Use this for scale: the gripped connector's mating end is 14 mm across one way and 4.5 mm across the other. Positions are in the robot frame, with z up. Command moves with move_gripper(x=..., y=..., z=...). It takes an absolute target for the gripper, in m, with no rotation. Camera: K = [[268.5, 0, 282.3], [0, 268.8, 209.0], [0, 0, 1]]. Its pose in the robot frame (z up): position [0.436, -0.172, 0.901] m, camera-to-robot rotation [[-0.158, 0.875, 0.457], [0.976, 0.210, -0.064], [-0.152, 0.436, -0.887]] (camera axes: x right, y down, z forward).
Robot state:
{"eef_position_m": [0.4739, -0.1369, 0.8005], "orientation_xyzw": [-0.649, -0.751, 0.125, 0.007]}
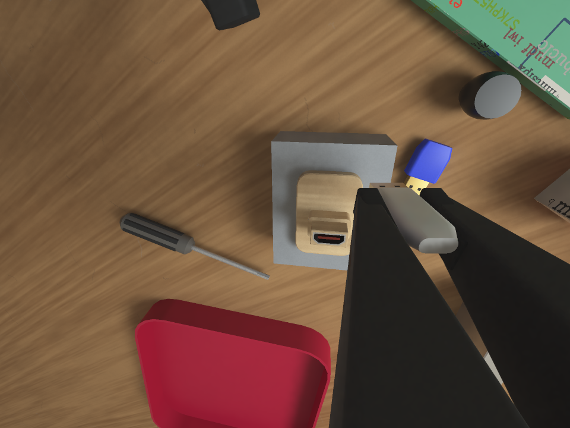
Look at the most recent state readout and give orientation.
[-0.649, -0.751, 0.125, 0.007]

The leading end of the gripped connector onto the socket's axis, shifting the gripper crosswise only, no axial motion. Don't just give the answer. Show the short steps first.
Now at [0.4739, -0.1369, 0.8005]
Move by [0.0329, -0.0166, 0.0000]
x: 0.4739 + 0.0329 = 0.5068
y: -0.1369 - 0.0166 = -0.1535
z: 0.8005 + 0.0000 = 0.8005
Answer: move_gripper(x=0.5068, y=-0.1535, z=0.8005)
